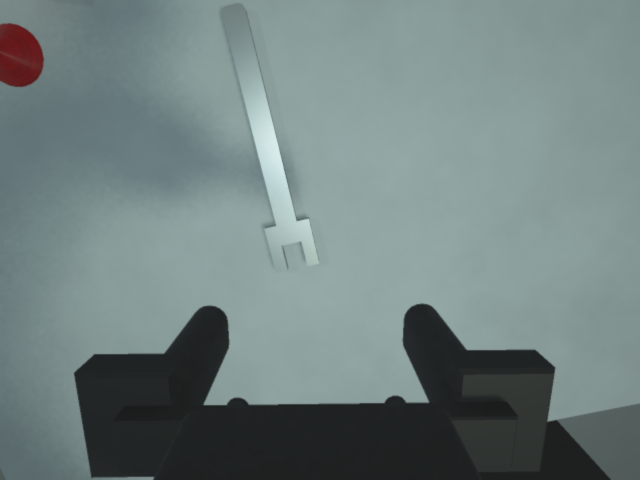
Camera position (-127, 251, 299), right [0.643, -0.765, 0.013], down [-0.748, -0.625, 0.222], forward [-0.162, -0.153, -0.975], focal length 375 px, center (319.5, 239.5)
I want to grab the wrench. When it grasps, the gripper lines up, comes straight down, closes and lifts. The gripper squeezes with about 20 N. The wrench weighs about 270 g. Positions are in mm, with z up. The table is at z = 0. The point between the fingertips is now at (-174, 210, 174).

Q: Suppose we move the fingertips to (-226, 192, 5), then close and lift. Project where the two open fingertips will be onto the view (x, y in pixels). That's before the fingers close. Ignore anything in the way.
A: (253, 295) and (329, 294)

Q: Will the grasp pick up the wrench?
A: No

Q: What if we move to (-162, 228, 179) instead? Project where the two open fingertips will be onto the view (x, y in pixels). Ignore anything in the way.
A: (206, 282) and (392, 280)

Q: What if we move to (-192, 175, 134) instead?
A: (282, 362) and (411, 361)
